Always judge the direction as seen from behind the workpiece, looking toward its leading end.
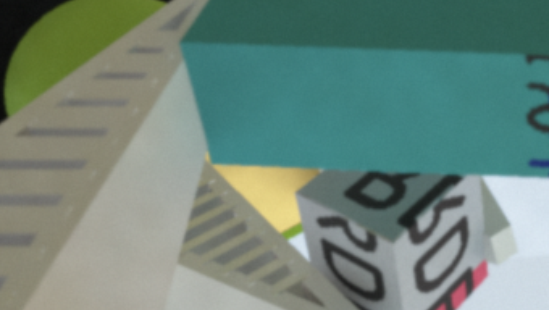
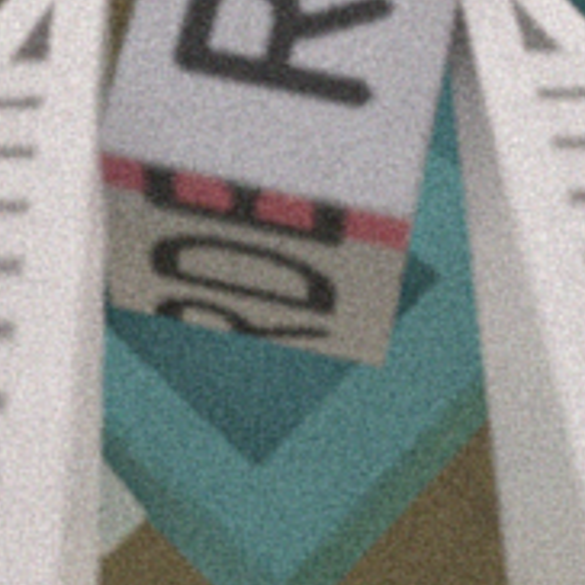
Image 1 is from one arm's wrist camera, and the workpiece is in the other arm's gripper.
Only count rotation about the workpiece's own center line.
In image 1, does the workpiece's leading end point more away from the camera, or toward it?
toward
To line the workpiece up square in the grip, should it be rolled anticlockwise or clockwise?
anticlockwise
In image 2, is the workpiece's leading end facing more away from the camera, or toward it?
away
